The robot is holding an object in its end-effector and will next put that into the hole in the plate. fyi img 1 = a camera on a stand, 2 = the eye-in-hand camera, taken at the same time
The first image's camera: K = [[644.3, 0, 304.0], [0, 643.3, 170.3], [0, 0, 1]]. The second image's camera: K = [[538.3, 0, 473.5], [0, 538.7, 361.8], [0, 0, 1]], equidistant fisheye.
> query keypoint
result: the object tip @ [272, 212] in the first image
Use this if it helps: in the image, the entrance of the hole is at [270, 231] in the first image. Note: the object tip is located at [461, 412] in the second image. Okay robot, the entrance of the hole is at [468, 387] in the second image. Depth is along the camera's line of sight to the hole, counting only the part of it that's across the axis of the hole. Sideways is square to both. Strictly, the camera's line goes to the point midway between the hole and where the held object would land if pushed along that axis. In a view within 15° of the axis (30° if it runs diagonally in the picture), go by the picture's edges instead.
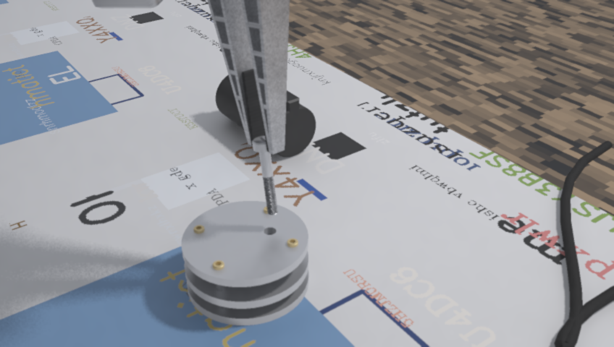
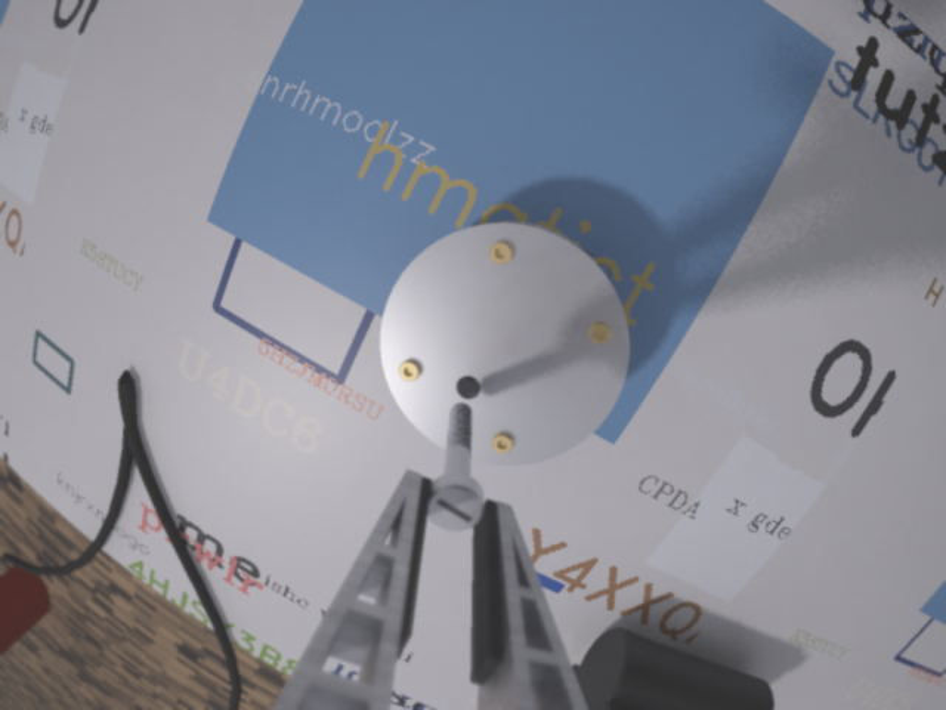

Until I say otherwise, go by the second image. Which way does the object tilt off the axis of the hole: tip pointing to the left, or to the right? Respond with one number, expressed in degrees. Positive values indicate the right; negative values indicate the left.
-9.1
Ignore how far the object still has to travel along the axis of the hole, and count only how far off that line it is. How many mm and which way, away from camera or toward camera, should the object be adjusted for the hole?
3.3 mm toward the camera.
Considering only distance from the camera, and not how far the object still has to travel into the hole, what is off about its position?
It is too far from the camera
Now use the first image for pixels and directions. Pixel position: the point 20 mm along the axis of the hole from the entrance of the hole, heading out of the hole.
[268, 201]
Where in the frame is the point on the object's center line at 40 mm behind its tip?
[263, 145]
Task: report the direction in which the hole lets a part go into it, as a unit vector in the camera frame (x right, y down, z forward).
[0.01, 0.84, 0.54]
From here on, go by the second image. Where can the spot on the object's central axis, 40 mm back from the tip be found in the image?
[455, 500]
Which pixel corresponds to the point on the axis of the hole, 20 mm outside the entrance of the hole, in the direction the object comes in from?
[455, 413]
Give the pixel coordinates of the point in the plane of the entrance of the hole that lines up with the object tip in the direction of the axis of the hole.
[467, 399]
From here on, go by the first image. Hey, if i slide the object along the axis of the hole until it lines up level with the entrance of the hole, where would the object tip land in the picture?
[273, 227]
